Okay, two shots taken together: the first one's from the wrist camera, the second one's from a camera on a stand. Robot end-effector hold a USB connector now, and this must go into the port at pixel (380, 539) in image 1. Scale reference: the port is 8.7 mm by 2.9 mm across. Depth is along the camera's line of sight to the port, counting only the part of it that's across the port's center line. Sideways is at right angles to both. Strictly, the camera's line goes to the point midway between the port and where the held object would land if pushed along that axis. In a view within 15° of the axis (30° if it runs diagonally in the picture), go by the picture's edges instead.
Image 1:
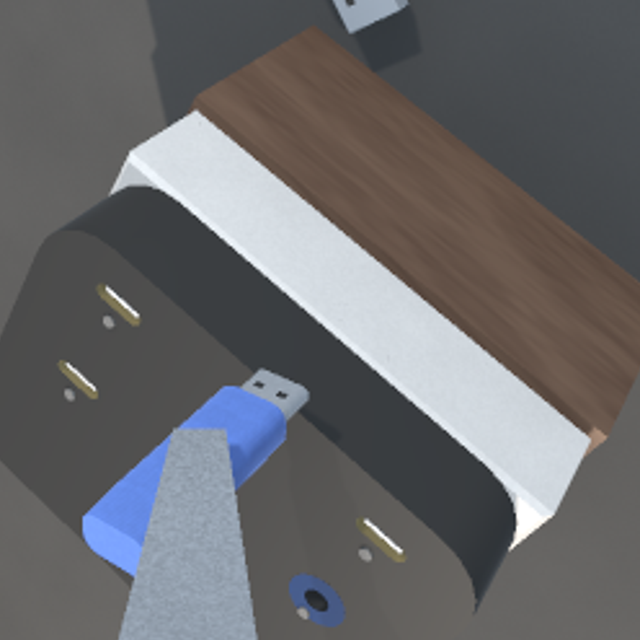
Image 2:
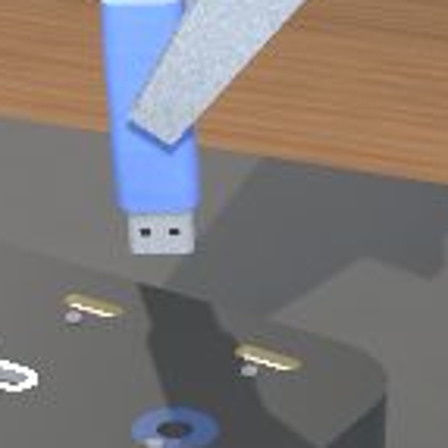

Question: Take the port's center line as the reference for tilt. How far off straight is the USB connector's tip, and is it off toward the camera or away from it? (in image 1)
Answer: 2.5°, toward the camera
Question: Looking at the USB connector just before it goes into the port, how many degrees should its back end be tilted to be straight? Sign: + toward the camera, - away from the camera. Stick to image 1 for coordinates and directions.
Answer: +2.5°
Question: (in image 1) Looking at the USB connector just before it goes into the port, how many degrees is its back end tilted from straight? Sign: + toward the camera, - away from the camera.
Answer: -2.5°
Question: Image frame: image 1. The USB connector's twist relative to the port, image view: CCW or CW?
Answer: CCW
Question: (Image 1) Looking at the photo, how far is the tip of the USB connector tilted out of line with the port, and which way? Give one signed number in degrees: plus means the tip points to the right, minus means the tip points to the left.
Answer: 2.6°
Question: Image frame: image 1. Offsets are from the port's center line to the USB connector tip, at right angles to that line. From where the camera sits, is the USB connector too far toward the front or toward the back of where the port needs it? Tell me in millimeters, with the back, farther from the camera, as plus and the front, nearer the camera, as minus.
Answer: -14.5 mm
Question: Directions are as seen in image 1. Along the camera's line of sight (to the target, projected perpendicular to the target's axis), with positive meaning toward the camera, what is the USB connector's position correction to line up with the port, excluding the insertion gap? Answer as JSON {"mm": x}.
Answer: {"mm": -14.5}
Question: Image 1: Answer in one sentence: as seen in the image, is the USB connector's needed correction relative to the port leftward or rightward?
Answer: Its needed correction is rightward.
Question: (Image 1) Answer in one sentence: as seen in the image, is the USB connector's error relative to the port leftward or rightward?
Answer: Its error is leftward.
